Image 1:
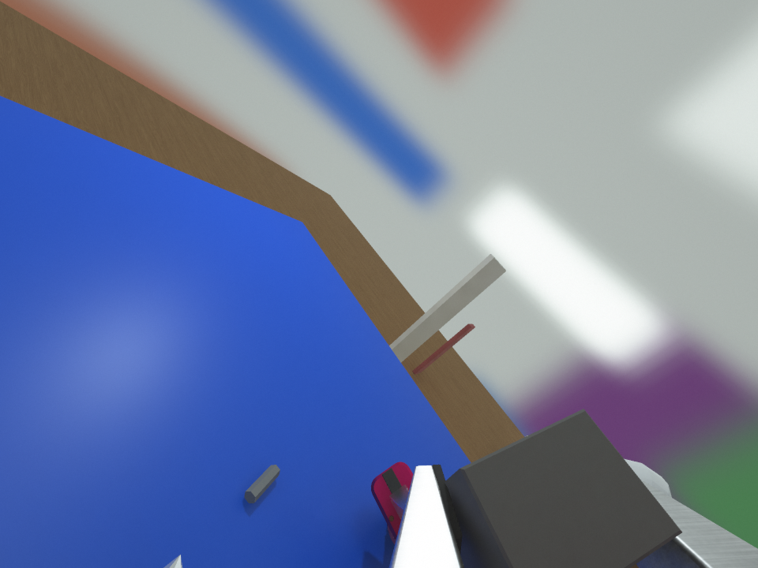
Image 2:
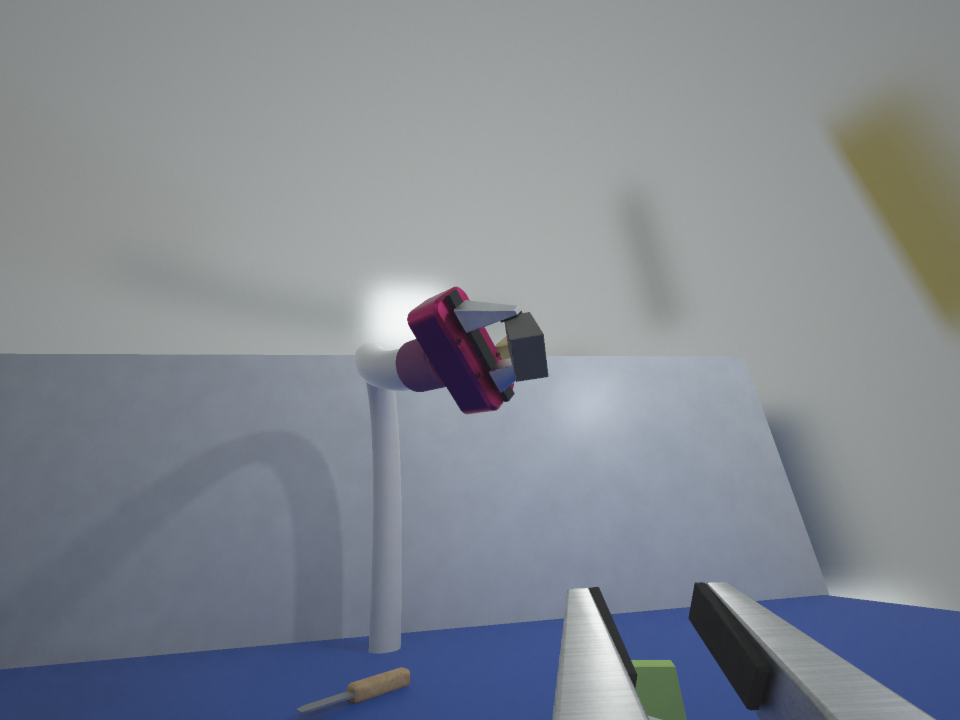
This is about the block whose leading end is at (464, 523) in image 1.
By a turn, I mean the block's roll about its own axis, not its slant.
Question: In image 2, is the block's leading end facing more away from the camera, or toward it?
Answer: toward
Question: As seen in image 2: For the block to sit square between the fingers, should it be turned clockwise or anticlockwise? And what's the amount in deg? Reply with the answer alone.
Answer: 19° anticlockwise
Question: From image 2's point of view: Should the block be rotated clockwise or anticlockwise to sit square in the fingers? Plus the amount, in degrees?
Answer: 19° anticlockwise
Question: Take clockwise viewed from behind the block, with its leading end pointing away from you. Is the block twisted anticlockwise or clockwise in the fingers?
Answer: anticlockwise
